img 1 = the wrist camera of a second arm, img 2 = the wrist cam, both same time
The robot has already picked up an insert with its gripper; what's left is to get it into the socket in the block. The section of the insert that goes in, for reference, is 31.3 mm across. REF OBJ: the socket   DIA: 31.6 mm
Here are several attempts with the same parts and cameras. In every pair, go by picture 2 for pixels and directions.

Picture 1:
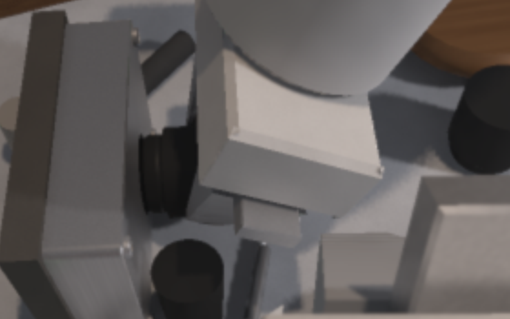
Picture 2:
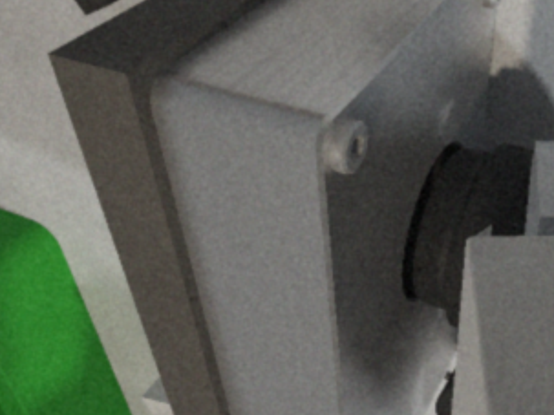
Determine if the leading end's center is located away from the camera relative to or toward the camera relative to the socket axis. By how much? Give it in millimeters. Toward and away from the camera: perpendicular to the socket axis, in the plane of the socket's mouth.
0.0 mm
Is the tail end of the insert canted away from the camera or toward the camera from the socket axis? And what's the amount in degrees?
0°
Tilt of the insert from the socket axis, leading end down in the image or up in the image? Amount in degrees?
0°
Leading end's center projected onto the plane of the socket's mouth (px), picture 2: (436, 222)
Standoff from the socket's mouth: 1.5 mm

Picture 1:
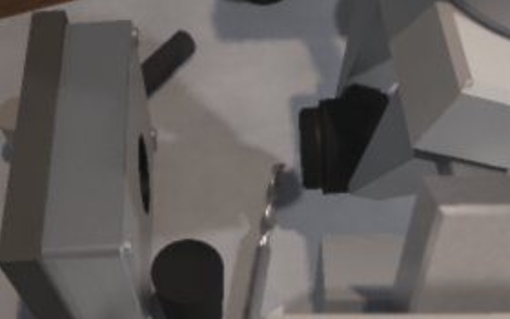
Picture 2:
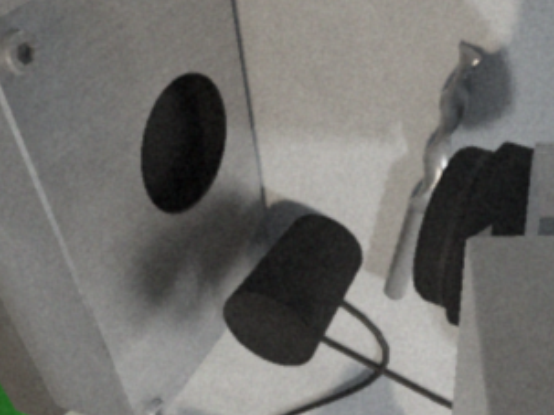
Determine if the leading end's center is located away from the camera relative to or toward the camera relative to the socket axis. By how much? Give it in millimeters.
Toward, 6.8 mm
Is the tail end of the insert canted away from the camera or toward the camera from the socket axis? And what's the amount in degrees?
Toward, 2°
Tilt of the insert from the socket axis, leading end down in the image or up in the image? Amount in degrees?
Up, 4°
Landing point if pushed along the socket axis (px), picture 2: (166, 155)
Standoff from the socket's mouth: 63.3 mm
